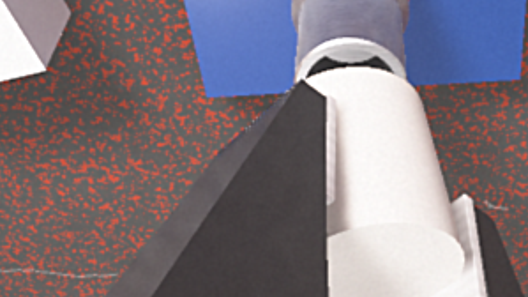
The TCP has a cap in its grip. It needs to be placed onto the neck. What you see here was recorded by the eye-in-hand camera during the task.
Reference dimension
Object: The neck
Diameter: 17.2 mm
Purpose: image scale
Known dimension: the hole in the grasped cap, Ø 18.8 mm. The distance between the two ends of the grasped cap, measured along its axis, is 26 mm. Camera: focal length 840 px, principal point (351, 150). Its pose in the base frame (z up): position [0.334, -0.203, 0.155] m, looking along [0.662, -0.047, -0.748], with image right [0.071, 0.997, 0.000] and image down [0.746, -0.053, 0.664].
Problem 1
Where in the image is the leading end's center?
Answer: (345, 123)
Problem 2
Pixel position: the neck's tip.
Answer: (350, 87)
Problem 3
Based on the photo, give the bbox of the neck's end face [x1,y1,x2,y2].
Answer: [294, 40, 406, 130]
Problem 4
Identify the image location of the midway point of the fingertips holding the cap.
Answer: (361, 180)
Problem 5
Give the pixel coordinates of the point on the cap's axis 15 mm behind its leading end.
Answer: (362, 206)
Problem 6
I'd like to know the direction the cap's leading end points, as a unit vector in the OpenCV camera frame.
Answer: [-0.15, -0.76, 0.64]
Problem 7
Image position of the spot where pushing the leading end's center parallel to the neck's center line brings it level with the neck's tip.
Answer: (346, 84)
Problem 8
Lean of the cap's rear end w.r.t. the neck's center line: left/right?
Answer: Right
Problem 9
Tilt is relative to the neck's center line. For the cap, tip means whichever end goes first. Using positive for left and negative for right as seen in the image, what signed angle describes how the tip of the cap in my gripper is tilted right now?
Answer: 8°
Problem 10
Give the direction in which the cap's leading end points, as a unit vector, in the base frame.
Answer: [-0.15, -0.14, -0.98]
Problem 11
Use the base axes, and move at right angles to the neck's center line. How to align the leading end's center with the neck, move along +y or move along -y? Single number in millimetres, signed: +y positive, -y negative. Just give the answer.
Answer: 1
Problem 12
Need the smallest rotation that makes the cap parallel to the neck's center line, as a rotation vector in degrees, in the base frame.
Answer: [8, -9, 0]
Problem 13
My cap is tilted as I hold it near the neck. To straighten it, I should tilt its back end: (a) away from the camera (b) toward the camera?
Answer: b
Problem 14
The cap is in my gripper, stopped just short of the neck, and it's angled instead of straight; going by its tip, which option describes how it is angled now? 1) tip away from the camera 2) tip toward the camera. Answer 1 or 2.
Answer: 2
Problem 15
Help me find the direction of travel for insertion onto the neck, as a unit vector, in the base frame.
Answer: [0.00, 0.00, -1.00]
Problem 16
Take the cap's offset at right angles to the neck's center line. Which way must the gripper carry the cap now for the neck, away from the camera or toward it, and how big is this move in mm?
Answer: Away from the camera, 1 mm.
